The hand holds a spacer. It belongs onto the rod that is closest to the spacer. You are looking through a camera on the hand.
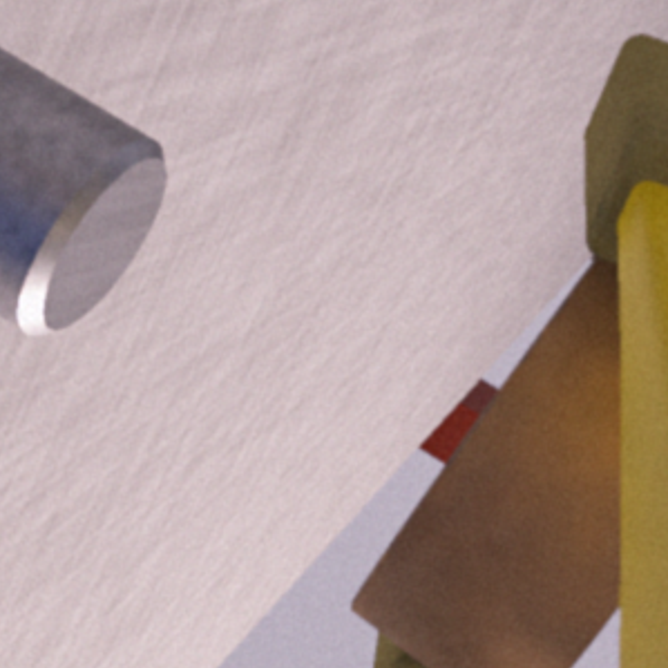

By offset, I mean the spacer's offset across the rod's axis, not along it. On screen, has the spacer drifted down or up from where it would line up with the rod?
Up

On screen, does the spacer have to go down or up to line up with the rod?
Down

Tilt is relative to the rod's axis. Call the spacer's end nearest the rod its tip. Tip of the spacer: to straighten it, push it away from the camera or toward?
Away

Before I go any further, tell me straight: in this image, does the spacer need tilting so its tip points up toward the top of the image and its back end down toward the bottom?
No

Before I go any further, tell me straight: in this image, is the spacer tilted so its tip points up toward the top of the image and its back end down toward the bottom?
Yes

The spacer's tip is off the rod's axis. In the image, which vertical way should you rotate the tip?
Down
